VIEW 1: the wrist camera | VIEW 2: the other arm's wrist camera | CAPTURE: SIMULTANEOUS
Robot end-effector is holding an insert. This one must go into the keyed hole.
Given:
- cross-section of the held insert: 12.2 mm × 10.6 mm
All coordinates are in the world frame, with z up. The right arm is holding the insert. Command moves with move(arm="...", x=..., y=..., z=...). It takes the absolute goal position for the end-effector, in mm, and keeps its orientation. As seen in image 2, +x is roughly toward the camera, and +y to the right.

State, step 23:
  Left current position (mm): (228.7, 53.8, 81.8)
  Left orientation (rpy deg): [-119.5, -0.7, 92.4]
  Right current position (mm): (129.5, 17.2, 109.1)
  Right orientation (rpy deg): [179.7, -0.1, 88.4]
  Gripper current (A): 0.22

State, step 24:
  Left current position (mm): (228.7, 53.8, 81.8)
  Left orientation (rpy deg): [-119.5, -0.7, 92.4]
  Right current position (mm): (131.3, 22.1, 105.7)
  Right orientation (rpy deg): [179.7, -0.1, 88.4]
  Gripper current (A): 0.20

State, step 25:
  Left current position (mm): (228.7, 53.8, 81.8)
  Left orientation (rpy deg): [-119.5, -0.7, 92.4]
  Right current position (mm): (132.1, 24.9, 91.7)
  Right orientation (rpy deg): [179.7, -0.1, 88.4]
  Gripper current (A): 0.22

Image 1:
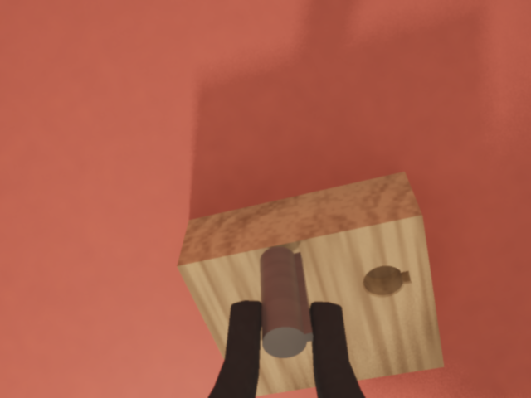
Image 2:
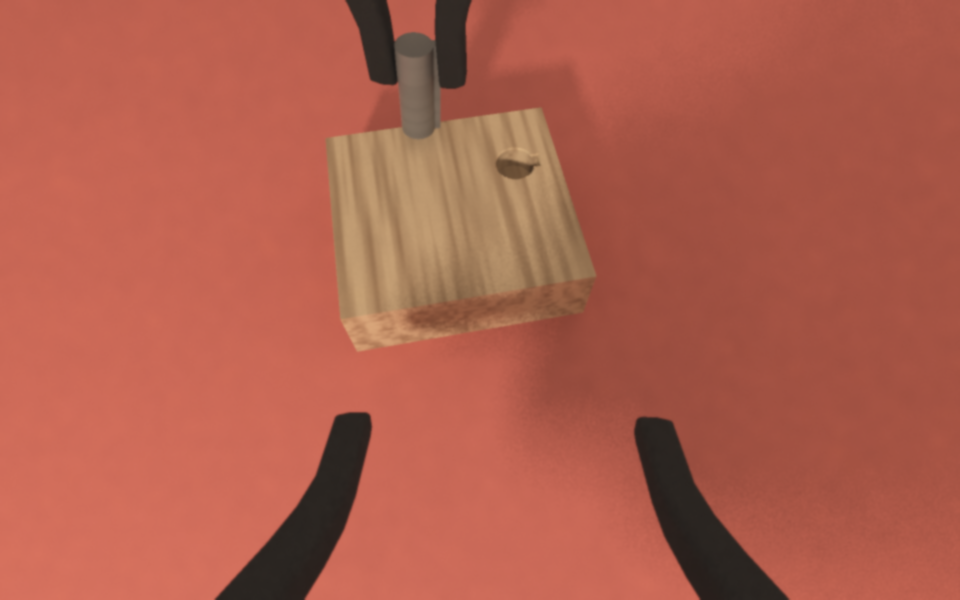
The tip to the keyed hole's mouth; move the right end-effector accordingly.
move(arm="right", x=142.8, y=56.4, z=89.0)
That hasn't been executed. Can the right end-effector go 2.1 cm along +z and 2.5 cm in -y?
move(arm="right", x=132.1, y=-0.1, z=112.7)
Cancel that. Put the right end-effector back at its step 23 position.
move(arm="right", x=129.5, y=17.2, z=109.1)
